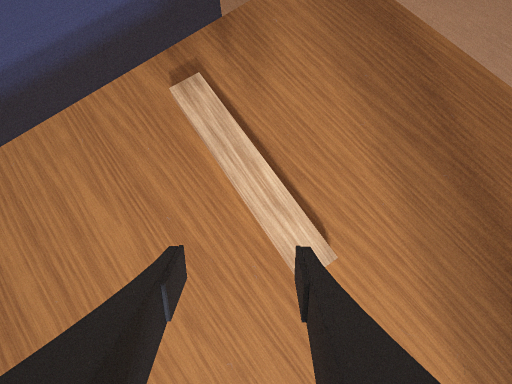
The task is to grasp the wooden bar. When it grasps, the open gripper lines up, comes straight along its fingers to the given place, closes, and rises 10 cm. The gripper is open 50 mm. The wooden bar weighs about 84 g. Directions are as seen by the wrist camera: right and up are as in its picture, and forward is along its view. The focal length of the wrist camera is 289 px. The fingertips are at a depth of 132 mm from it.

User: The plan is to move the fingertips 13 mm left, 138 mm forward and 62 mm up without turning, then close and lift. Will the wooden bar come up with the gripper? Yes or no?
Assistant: No

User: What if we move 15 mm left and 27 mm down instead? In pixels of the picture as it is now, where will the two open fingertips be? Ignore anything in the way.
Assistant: [154, 321] and [263, 321]

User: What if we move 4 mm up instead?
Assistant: [185, 253] and [294, 253]

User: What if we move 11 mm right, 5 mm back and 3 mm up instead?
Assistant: [207, 258] and [320, 258]

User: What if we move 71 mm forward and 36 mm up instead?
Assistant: [210, 186] and [281, 186]
